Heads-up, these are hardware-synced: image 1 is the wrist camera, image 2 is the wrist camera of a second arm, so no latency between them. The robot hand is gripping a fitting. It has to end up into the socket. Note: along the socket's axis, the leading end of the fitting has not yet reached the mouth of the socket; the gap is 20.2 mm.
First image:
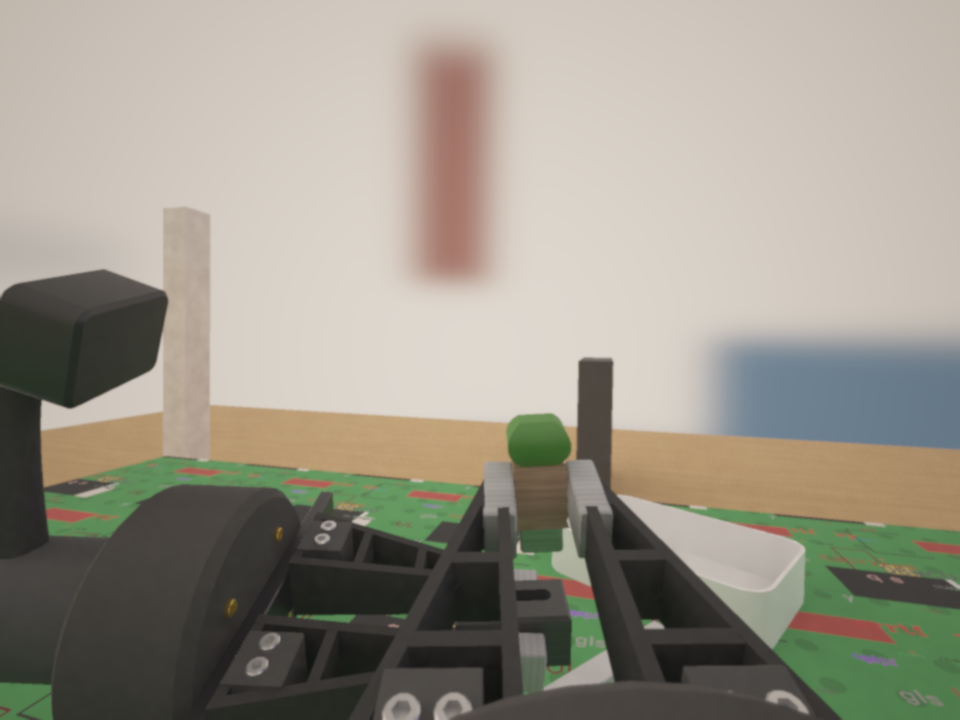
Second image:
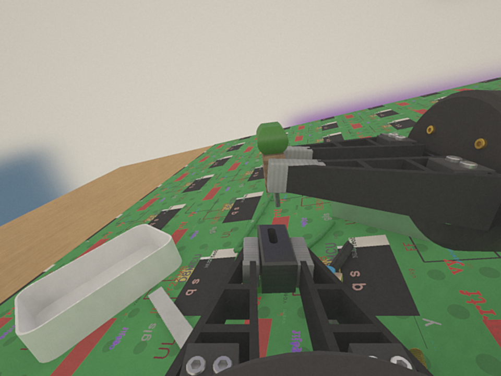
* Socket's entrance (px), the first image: (527, 595)
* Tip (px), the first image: (541, 550)
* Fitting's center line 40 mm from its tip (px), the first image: (536, 432)
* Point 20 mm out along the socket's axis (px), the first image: (527, 545)
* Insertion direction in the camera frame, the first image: [0.03, 0.96, 0.29]
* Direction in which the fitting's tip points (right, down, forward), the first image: [0.06, 0.98, 0.17]
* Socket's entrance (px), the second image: (272, 235)
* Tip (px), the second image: (276, 201)
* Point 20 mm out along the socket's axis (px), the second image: (273, 205)
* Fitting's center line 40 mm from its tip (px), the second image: (270, 133)
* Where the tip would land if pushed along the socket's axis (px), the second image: (275, 231)
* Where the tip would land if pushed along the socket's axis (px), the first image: (541, 600)

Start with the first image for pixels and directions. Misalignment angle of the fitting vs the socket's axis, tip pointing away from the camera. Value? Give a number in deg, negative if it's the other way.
-7

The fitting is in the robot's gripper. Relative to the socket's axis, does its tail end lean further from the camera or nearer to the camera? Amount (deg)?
Further, 7°

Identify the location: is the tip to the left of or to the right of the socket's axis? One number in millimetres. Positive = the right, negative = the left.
4.6

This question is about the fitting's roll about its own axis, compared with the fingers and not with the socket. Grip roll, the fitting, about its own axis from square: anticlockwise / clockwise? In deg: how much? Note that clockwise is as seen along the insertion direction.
0°

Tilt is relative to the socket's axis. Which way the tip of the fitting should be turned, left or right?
It should be turned to the left.

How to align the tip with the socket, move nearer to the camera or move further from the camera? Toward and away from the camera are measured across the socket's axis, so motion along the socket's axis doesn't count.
Further

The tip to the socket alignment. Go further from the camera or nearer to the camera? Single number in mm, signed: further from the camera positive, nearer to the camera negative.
1.8
